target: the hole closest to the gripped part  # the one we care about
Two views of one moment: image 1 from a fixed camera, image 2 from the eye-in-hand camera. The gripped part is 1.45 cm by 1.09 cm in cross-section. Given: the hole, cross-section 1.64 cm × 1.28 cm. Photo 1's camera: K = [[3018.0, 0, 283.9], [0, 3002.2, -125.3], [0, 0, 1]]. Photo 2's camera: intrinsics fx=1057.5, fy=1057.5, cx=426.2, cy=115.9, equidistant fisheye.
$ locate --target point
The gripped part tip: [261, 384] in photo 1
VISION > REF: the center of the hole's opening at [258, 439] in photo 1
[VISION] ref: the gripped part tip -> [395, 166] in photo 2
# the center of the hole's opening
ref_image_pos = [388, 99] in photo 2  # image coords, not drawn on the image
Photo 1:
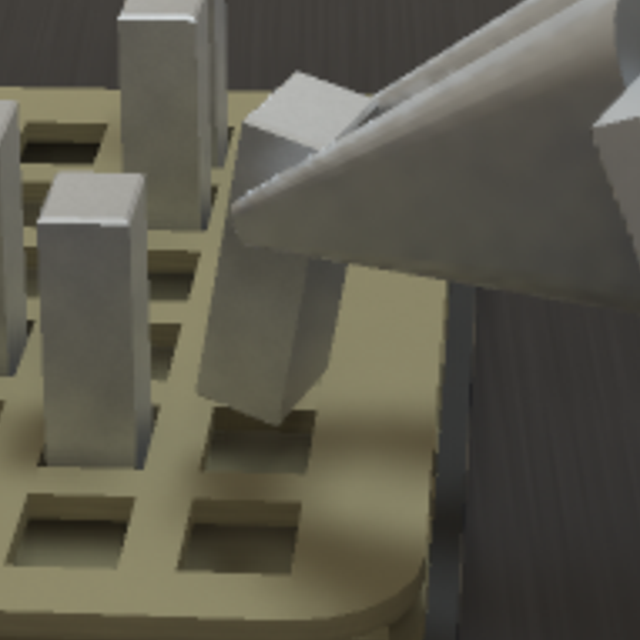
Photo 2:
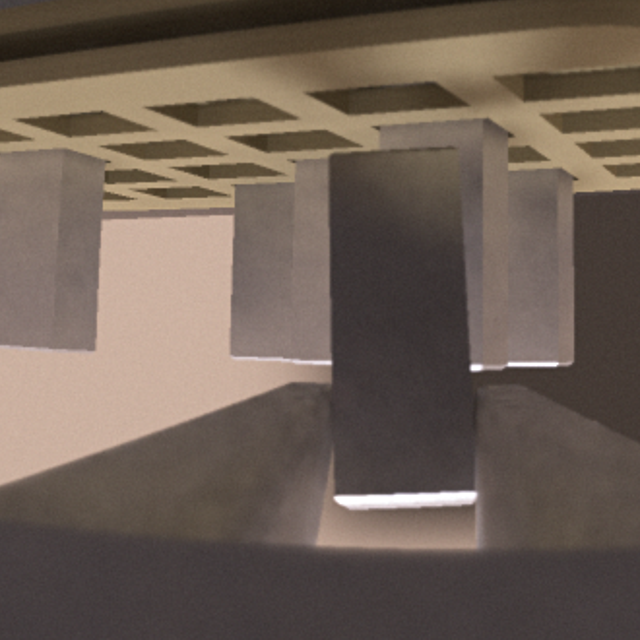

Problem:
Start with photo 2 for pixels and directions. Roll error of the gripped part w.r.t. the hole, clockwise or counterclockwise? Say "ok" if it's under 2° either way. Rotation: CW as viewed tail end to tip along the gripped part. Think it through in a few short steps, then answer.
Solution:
Across its tip, its midline runs from [338, 168] to [453, 163]
Matched to the hole, that would run from [343, 175] to [449, 155]
So it's rolled about 20° clockwise
Answer: Clockwise
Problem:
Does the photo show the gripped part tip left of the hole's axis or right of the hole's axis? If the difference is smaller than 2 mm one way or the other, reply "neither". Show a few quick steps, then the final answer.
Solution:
Tip at [395, 166], hole at [388, 99]
Gap along the axis ≈ 8.2 mm
Pushed straight in, it lands at [396, 97]
Its miss has a component of 8.4 px right
Scale that way ≈ 8.47 px/mm
Offset = 8.4 / 8.47 = 1.0 mm
Answer: neither
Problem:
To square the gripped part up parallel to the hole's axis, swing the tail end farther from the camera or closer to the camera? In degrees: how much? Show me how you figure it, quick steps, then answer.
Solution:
If it were straight, the gripped part would be seen about 80° from end-on
It's seen about 68° from end-on
Its tail end leans 80 - 68 = 12° closer to the camera, so its tip points farther from the camera
Answer: 12° farther
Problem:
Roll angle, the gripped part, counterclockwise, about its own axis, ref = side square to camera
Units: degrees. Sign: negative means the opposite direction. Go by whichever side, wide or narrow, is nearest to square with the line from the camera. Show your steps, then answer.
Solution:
Across its tip, its midline runs from [338, 168] to [453, 163]
Square to the camera, that would run from [338, 168] to [453, 164]
So it's rolled about 2° counterclockwise
Answer: +2
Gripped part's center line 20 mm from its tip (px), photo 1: [287, 244]
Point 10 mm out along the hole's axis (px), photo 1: [257, 365]
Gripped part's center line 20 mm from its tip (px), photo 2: [401, 334]
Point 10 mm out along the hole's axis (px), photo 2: [386, 183]
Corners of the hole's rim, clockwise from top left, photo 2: [302, 92], [434, 81], [471, 106], [348, 115]
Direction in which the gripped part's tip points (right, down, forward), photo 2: [-0.04, -0.91, 0.42]
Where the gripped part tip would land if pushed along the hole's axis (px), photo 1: [262, 445]
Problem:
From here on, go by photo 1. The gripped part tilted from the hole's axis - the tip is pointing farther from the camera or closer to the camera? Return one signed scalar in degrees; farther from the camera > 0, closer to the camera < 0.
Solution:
+8
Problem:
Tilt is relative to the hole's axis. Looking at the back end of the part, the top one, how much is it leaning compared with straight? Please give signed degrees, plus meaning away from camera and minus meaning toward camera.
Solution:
-8°
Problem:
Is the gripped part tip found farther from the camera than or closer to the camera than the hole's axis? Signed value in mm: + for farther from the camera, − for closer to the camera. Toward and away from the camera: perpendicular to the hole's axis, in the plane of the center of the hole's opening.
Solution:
-1.4
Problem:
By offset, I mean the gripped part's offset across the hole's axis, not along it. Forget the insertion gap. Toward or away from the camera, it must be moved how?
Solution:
Away from the camera
